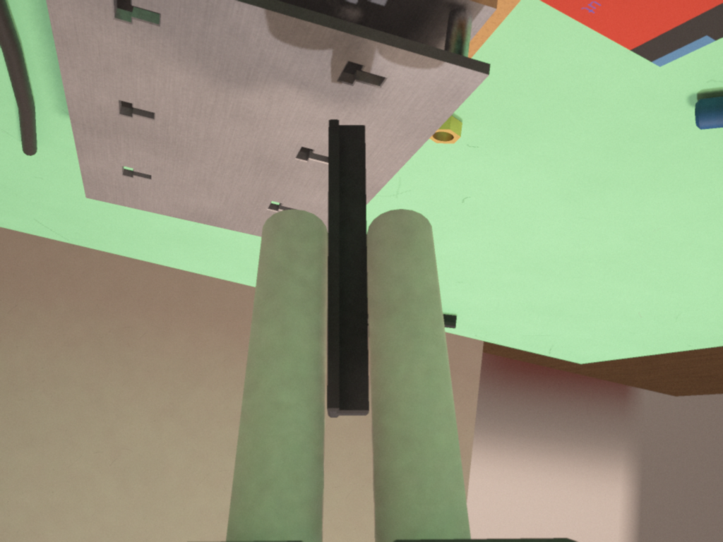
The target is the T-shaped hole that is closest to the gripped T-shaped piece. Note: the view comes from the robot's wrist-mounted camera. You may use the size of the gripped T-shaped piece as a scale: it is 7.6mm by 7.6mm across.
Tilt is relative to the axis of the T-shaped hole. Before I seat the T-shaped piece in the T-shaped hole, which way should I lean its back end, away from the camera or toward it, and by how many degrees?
Away from the camera, by 5 degrees.
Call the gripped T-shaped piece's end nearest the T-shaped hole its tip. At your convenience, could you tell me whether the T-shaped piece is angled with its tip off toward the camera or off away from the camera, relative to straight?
Away
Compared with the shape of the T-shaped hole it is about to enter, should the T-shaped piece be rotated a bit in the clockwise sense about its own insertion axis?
Yes
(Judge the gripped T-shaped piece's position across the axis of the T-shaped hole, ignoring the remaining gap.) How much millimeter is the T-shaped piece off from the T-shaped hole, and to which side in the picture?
1.6 mm to the left
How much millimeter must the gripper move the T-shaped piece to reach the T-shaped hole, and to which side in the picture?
1.6 mm to the right
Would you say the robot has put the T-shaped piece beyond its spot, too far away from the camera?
Yes
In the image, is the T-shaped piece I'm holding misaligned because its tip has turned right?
No
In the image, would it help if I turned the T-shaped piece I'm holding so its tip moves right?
Yes
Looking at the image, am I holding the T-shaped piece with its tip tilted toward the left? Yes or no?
Yes
